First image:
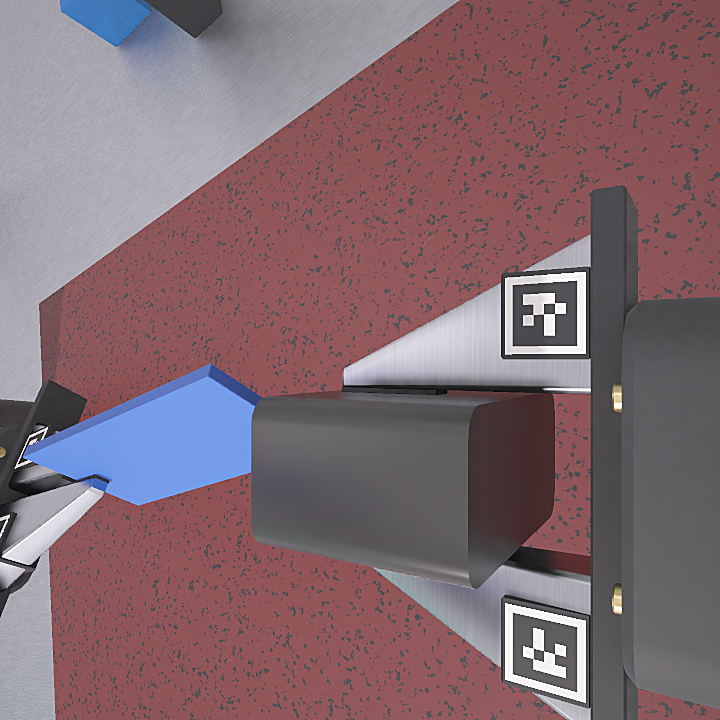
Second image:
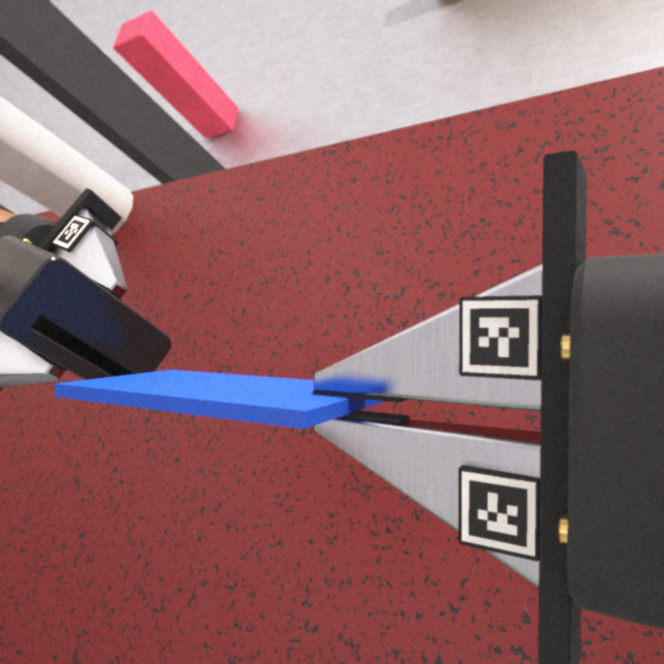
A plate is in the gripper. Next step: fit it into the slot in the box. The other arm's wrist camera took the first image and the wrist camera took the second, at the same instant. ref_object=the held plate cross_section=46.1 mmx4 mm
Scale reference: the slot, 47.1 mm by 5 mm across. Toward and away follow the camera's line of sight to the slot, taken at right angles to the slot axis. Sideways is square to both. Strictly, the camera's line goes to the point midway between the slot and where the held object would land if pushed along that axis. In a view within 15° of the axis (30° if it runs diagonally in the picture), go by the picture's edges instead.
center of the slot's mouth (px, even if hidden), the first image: [339, 423]
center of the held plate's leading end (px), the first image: [272, 410]
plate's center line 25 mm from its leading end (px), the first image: [211, 432]
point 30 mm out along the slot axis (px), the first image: [250, 417]
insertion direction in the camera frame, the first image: [0.86, 0.00, -0.52]
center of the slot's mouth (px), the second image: [91, 355]
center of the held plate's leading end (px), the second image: [118, 381]
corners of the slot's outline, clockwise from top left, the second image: [41, 316], [140, 378], [133, 388], [32, 328]
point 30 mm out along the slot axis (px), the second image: [130, 381]
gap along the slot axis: 0.0228 m
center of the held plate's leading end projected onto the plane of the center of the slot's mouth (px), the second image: [89, 361]
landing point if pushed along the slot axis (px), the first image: [341, 414]

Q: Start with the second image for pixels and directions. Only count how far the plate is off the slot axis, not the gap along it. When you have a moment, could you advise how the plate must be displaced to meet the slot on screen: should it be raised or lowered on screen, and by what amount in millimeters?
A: Raised, 2.3 mm

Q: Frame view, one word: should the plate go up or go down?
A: up

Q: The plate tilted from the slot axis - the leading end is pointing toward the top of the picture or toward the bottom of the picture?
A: down

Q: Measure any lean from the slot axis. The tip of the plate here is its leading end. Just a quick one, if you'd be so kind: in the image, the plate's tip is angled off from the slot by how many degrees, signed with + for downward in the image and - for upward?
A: +18°

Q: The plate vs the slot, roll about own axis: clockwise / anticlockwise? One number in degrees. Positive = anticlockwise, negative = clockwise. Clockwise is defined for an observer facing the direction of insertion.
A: 32

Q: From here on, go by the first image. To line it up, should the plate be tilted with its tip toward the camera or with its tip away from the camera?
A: Tilt it 4° with its tip away from the camera.

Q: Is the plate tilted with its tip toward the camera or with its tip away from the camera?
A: It's tilted 4° with its tip toward the camera.
